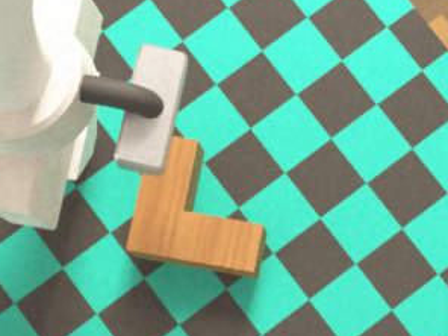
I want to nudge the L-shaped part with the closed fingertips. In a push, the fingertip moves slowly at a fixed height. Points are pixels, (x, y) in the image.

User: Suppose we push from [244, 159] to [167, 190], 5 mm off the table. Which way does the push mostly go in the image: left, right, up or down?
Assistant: left

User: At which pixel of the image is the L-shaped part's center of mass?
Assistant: [188, 217]

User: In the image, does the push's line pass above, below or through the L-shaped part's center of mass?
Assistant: Above it

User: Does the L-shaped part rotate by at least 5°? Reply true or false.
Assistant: true
